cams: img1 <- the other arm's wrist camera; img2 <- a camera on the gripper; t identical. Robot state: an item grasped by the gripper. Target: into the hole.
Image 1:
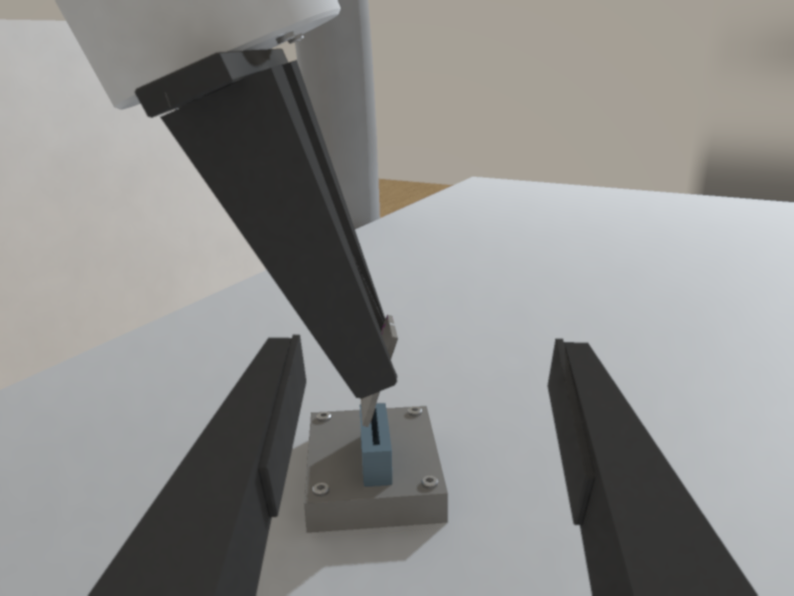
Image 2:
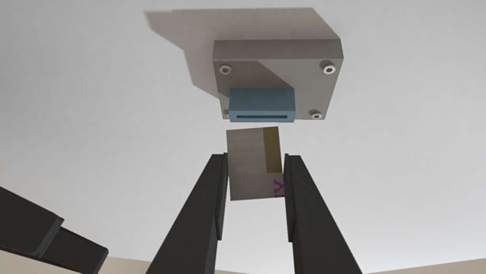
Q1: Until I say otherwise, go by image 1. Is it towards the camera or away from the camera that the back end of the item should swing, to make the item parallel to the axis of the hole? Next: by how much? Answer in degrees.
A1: towards, 6 degrees
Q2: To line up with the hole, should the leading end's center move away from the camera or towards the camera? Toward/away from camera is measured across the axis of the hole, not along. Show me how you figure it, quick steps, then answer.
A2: Image 1: leading end at [364, 410], hole at [374, 425]
Image 2: leading end at [252, 128], hole at [261, 116]
Let g be the gap along the axis, d the offset away from image 1's camera, and s the offset to the right in image 1
s ≈ -3.5 mm
In image 1 it looks 5.1 mm out along the axis: 0.85 g + 0.53 d = 5.1
In image 2 it looks -4.5 mm across the axis (right is positive): 1.0 d - 0.03 s = -4.5
Solving: g = 8.9 mm, d = -4.6 mm
Answer: away
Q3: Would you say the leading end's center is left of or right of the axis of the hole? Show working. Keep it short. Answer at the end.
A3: Leading end at [364, 410], hole at [374, 425]
Gap along the axis ≈ 8.9 mm
Pushed straight in, it lands at [364, 433]
Its miss has a component of 10.0 px left
Scale that way ≈ 2.86 px/mm
Offset = 10.0 / 2.86 = 3.5 mm
Answer: left
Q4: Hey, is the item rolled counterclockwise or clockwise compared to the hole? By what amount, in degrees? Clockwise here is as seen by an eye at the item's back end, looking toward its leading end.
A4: clockwise, 1 degree
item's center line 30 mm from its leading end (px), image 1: [390, 330]
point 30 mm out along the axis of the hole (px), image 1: [371, 348]
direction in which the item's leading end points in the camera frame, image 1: [-0.31, 0.92, 0.24]
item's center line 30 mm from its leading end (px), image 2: [257, 194]
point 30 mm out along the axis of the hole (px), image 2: [261, 173]
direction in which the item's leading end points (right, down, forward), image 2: [-0.07, -0.98, 0.20]
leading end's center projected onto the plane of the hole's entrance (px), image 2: [252, 112]
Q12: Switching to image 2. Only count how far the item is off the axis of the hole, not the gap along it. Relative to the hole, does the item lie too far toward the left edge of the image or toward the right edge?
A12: It lies too far toward the left edge.
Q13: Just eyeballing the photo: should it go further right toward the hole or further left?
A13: It should go further right.
